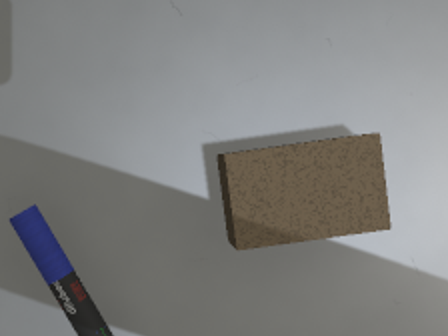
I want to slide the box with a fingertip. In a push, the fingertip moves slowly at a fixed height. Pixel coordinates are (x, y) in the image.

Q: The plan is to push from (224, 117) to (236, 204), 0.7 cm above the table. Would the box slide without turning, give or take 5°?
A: No.
